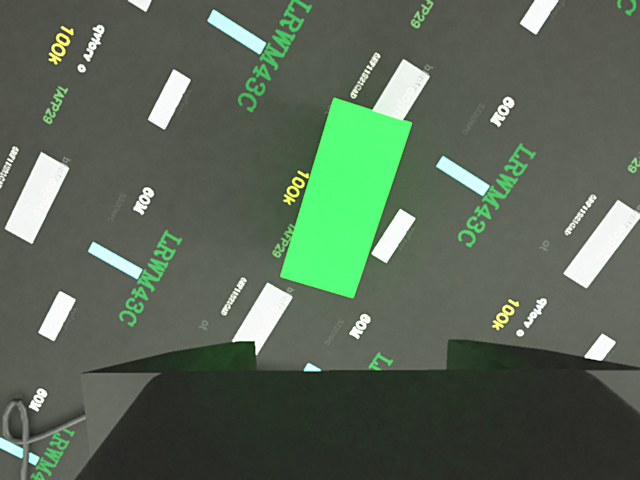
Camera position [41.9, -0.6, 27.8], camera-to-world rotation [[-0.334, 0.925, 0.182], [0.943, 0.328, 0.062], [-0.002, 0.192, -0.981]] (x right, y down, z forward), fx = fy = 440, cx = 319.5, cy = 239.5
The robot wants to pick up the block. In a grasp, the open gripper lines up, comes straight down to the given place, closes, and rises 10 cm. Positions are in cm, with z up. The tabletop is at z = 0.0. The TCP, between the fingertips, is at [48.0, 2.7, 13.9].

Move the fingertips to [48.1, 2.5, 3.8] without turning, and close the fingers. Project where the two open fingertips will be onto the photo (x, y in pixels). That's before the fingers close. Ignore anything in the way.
[278, 278] and [393, 277]

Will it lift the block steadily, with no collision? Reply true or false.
true

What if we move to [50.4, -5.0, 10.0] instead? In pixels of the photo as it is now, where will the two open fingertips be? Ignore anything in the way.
[81, 311] and [233, 310]

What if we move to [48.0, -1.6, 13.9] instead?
[133, 319] and [327, 318]

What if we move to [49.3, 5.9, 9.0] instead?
[328, 357] and [470, 356]

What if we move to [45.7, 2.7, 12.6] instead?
[280, 288] and [461, 287]

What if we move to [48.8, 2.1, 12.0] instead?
[242, 350] and [410, 349]

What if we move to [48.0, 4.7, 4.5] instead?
[315, 292] and [433, 292]

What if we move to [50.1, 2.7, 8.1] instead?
[260, 342] and [395, 341]

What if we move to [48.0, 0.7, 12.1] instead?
[212, 321] and [384, 320]
